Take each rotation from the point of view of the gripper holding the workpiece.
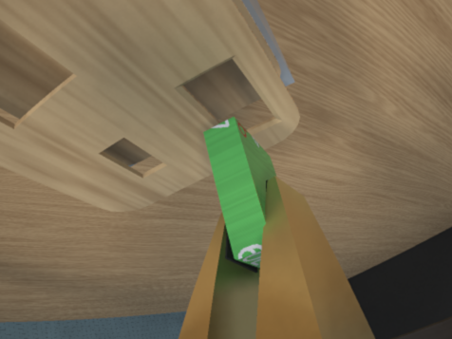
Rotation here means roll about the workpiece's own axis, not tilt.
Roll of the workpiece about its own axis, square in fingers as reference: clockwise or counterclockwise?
clockwise
